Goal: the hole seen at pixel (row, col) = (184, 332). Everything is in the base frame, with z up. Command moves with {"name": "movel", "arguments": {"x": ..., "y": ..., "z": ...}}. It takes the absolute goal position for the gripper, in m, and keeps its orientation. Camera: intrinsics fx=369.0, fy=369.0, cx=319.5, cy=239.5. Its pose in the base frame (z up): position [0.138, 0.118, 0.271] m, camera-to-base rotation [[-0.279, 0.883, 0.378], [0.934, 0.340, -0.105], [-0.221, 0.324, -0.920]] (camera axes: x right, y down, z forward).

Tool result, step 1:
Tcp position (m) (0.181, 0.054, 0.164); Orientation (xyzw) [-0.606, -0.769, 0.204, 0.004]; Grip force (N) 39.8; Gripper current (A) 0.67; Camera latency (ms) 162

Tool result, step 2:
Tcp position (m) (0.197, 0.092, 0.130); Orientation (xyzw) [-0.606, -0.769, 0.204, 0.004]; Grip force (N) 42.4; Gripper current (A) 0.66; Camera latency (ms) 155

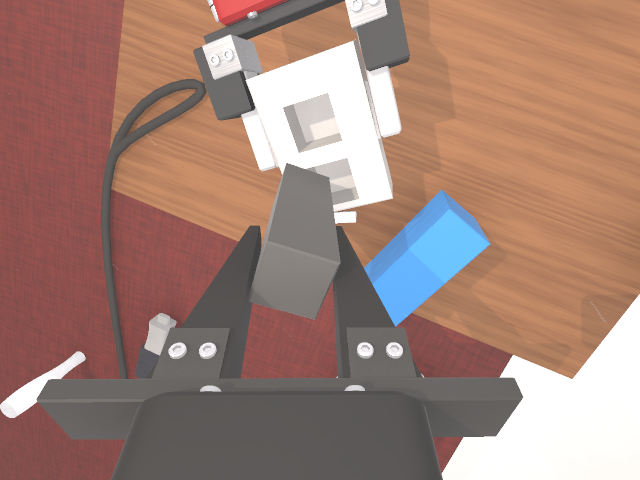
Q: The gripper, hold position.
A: {"name": "movel", "arguments": {"x": 0.197, "y": 0.092, "z": 0.130}}
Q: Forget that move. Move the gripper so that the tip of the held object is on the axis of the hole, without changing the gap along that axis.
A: {"name": "movel", "arguments": {"x": 0.190, "y": 0.108, "z": 0.129}}
